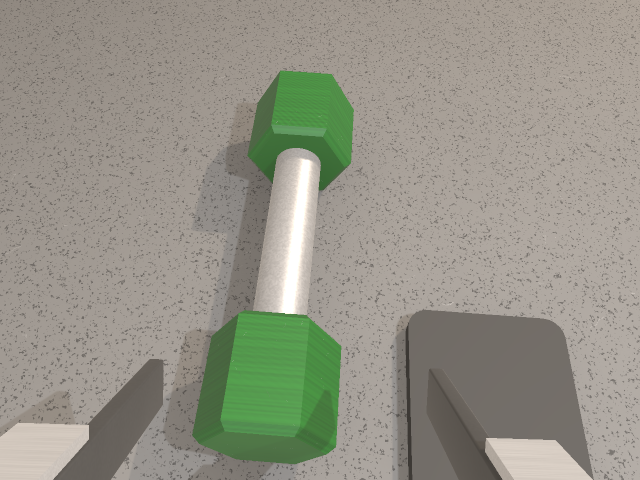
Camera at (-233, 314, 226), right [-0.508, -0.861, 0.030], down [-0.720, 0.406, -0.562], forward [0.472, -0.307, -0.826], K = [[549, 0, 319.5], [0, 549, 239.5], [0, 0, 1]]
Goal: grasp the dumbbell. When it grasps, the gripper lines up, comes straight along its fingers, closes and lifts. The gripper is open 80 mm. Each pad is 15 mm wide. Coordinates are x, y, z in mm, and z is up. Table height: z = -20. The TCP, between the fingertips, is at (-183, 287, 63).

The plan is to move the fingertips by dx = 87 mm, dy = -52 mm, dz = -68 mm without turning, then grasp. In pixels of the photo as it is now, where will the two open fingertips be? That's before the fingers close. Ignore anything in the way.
(224, 235) and (381, 240)

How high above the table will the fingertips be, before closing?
15 mm

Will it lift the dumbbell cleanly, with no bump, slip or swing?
Yes.

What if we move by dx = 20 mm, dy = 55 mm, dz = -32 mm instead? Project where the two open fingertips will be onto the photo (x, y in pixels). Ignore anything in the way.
(6, 443) and (244, 451)
